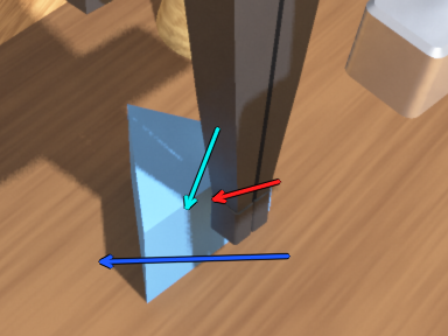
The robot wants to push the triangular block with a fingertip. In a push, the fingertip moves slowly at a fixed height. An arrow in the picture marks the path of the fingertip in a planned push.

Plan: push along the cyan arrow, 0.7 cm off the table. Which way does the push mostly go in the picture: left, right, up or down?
down

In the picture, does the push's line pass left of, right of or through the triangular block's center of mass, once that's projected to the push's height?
Through it

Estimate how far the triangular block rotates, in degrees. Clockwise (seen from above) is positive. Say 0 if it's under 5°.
0
